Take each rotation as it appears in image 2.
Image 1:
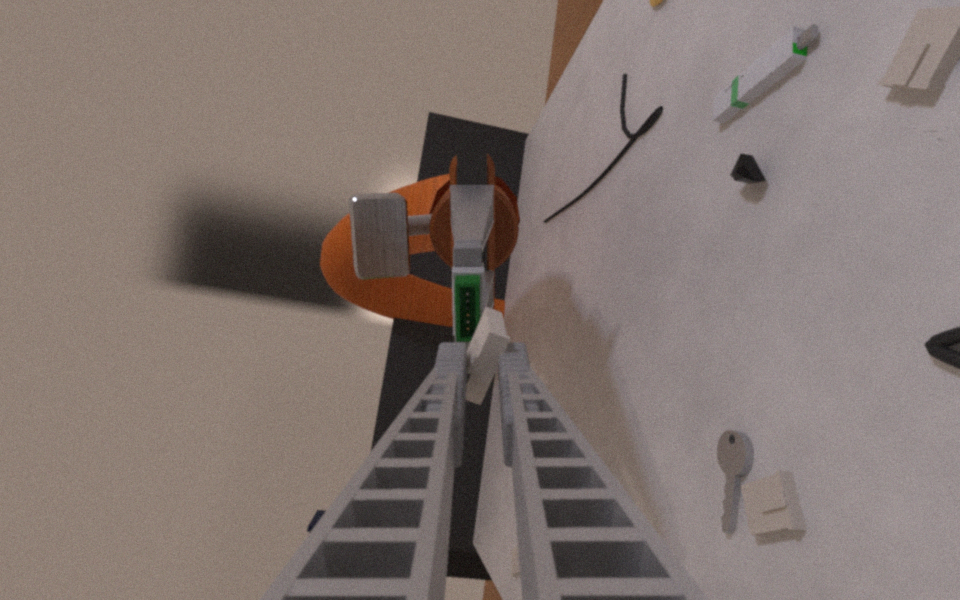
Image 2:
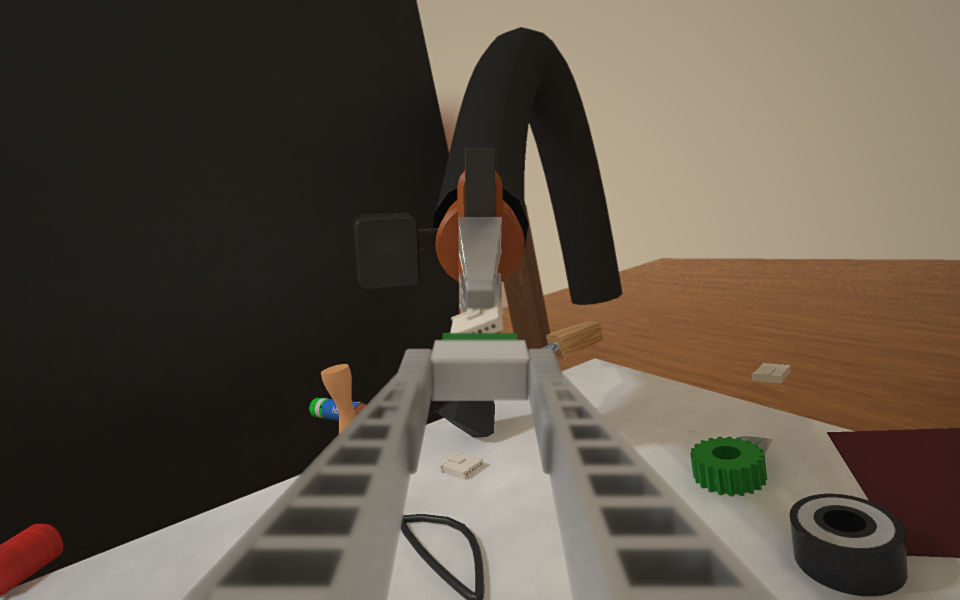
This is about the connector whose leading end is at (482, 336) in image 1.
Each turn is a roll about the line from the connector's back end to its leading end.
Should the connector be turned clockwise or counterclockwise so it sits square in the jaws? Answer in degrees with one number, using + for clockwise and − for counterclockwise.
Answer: 22
